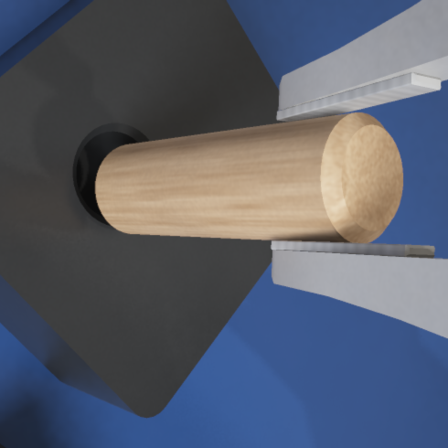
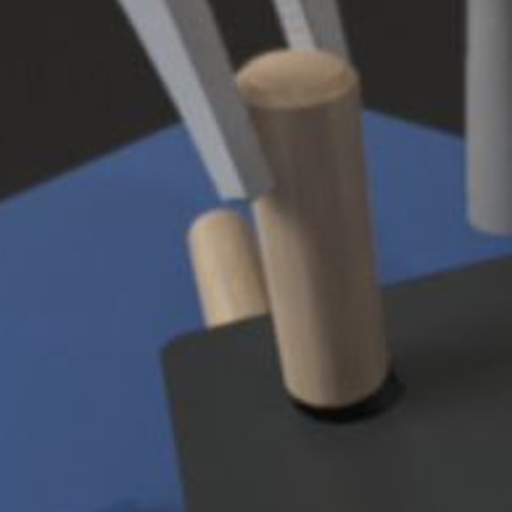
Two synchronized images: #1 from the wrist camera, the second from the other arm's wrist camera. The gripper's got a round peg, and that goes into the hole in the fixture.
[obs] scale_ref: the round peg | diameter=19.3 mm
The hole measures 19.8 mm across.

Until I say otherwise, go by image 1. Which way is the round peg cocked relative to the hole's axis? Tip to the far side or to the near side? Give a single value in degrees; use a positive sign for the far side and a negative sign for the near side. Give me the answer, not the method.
-2

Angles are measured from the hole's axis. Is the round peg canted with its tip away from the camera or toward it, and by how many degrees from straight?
Tip toward the camera, 2°

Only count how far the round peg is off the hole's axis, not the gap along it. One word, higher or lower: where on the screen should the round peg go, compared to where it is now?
higher

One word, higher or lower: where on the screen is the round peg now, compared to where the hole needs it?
lower

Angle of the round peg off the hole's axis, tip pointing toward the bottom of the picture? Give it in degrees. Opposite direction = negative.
-1

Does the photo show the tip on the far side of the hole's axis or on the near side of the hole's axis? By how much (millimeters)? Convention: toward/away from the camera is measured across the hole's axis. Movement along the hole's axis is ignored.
Near side, 0.5 mm

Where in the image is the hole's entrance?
(119, 175)

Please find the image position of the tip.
(128, 189)

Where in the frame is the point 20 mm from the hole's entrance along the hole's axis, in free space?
(172, 169)

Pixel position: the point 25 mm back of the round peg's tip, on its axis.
(203, 186)

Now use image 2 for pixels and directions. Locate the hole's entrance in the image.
(349, 384)

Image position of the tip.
(337, 379)

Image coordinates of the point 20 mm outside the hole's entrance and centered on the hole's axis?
(335, 301)

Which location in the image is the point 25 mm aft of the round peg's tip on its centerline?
(322, 271)

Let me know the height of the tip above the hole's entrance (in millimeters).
4.0 mm

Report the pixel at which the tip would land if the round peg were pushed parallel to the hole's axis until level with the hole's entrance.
(340, 395)

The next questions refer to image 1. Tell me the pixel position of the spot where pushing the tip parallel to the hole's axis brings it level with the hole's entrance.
(119, 190)
